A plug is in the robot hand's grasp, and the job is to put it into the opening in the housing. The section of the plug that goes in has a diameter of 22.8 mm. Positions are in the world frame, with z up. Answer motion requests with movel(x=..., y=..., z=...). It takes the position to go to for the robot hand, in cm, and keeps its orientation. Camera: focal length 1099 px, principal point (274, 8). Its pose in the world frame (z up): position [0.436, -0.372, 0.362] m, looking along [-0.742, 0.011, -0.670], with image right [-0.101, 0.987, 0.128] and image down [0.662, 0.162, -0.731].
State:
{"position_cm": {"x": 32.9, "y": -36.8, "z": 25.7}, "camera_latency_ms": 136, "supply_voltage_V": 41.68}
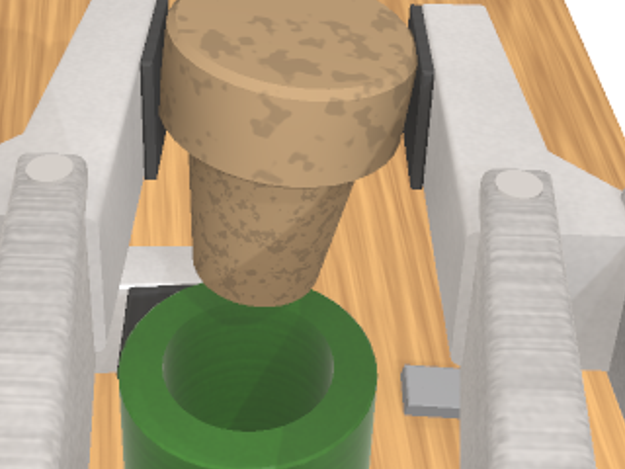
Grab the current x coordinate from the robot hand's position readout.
32.9
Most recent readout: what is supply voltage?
41.68 V
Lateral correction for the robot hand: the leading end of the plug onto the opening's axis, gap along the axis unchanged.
movel(x=34.0, y=-36.8, z=26.0)
